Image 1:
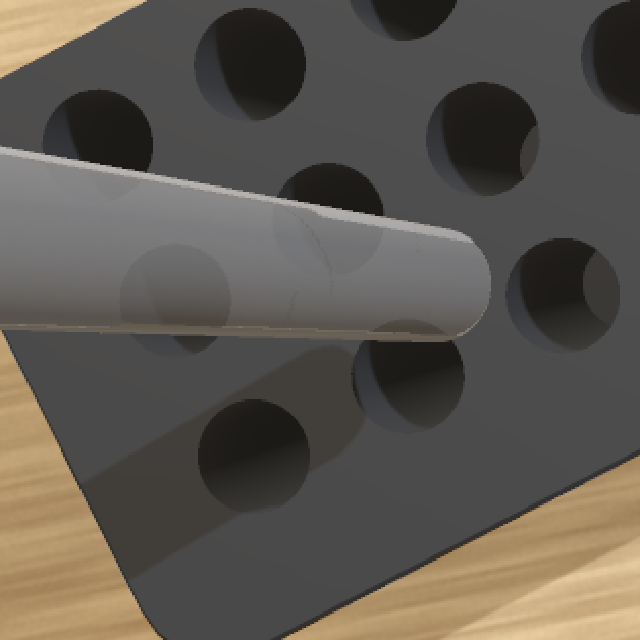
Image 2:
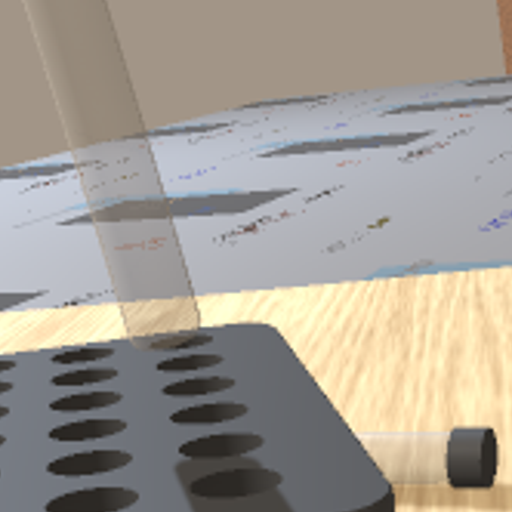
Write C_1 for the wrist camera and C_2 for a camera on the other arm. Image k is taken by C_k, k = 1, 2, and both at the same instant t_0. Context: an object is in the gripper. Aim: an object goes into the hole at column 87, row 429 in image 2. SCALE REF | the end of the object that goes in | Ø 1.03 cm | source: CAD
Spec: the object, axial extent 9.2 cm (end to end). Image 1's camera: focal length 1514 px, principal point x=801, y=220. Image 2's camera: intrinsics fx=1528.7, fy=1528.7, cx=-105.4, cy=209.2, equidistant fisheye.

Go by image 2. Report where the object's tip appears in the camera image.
x=167, y=336
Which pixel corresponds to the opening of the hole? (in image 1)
x=482, y=139
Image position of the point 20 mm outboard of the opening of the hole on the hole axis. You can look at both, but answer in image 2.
x=70, y=293
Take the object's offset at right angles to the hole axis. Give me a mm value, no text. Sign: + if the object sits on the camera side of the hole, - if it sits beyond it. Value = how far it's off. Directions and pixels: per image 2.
6.5
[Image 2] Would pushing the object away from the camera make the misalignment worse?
No
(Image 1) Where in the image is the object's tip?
x=443, y=285
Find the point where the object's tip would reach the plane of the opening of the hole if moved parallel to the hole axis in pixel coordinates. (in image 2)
x=178, y=429
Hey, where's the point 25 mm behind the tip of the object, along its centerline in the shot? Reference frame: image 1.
x=288, y=269
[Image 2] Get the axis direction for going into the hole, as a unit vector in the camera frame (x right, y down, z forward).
[0.15, 0.99, 0.09]
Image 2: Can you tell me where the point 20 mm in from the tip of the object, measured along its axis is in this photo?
x=127, y=201
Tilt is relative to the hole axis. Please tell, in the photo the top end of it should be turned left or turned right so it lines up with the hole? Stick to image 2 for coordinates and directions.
right
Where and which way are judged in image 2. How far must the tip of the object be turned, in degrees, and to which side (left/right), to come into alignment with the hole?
9 degrees, left
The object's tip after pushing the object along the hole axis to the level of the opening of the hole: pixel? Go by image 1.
x=481, y=281
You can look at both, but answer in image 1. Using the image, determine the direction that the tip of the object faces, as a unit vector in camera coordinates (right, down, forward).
[0.24, 0.09, 0.97]
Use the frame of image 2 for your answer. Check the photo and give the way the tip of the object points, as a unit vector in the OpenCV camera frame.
[0.32, 0.93, 0.21]
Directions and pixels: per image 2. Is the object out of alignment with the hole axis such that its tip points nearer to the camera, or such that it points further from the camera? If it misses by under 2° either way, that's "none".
Further
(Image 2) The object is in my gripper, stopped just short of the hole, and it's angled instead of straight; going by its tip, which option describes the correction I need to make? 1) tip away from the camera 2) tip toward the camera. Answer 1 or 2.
2
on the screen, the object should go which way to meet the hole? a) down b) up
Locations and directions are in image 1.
b
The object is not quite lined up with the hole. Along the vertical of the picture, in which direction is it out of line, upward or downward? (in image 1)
Downward
